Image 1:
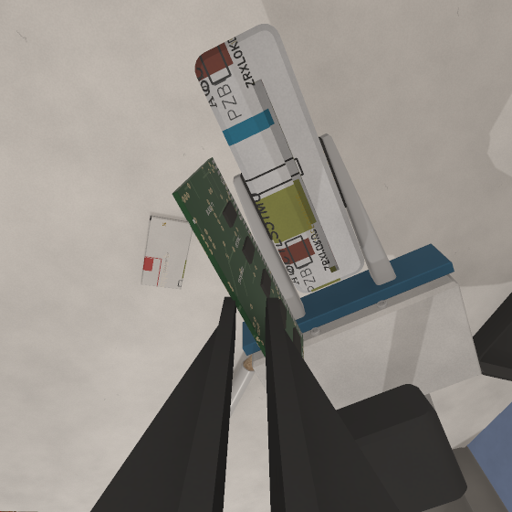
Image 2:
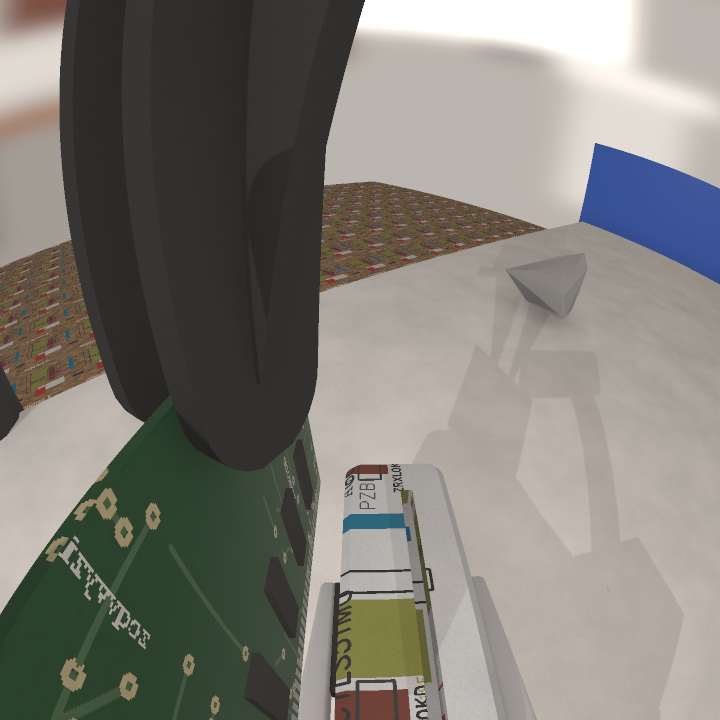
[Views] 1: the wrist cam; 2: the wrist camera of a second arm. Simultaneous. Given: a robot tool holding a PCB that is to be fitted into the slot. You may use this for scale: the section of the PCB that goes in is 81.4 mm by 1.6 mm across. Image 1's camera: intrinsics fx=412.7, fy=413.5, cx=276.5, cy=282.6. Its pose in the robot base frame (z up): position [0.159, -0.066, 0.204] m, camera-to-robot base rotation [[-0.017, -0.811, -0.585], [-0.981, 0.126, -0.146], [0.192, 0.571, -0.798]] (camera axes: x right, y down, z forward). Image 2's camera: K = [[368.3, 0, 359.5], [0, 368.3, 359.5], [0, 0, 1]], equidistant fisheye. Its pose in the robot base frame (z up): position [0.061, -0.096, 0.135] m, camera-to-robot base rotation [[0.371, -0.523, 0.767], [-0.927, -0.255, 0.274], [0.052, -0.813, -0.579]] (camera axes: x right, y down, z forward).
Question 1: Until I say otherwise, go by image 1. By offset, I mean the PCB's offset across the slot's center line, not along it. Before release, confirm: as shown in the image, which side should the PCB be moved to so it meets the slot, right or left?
Right
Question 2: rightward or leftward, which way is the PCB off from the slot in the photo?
leftward
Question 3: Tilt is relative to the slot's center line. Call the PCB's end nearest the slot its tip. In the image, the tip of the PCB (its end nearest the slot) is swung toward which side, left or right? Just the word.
right
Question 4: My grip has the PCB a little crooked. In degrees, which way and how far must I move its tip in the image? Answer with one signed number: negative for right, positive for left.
5°
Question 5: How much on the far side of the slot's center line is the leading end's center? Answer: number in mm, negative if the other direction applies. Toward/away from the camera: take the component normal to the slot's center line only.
20
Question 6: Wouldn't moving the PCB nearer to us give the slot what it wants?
Yes
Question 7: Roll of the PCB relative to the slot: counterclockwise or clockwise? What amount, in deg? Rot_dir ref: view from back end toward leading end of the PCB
1° counterclockwise
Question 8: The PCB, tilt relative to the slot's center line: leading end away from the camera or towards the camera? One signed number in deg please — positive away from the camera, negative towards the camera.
-1
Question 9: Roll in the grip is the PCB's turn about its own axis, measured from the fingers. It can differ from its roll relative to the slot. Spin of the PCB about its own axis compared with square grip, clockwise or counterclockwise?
Counterclockwise
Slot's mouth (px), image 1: (299, 185)
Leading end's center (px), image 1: (260, 255)
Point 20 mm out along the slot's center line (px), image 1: (305, 196)
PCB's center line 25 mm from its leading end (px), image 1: (255, 283)
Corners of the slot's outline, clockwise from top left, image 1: (251, 83), (261, 78), (339, 269), (331, 272)
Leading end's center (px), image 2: (301, 625)
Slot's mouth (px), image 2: (422, 602)
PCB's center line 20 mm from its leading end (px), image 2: (273, 560)
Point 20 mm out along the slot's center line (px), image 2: (434, 553)
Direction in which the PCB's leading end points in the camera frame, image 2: [0.09, 0.93, 0.37]
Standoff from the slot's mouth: 17 mm
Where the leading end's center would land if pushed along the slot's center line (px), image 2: (311, 659)
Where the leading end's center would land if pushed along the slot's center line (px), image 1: (259, 241)
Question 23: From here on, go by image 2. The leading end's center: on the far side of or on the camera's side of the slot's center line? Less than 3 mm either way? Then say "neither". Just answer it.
Camera's side
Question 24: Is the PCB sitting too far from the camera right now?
No
